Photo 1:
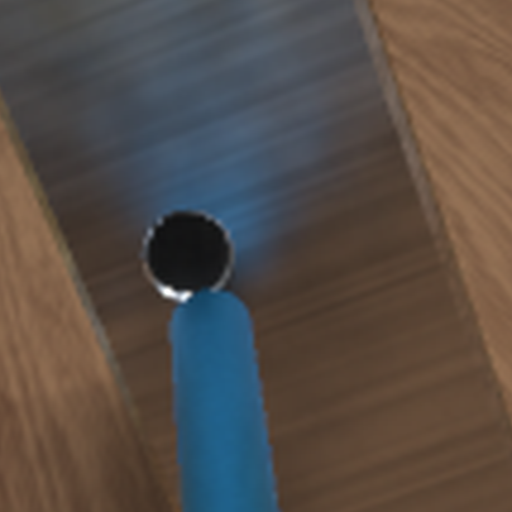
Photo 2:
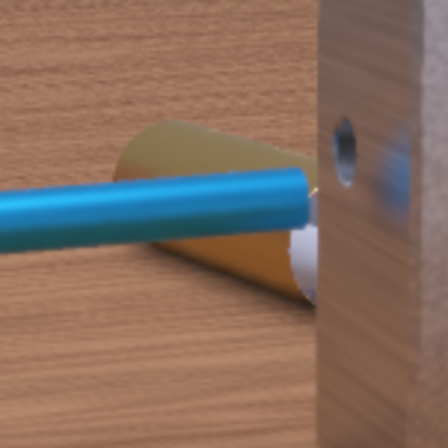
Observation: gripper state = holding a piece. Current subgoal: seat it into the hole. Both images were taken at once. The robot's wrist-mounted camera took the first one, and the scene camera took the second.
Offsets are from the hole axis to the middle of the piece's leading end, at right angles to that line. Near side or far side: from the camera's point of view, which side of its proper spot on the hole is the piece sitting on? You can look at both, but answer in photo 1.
Far side
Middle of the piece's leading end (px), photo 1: [210, 328]
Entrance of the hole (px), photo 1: [188, 255]
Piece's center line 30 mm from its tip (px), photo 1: [226, 475]
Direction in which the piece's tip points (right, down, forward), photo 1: [-0.05, -0.55, 0.83]
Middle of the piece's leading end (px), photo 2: [299, 198]
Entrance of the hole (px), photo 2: [344, 150]
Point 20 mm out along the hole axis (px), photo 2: [170, 158]
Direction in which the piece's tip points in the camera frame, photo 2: [0.99, -0.07, 0.15]
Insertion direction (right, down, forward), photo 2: [0.99, -0.04, 0.13]
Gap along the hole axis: 5 mm
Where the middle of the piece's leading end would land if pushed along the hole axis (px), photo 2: [344, 196]
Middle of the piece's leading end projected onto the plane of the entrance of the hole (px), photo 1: [210, 308]

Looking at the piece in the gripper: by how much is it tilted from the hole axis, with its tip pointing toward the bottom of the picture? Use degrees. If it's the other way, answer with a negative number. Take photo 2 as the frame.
-2
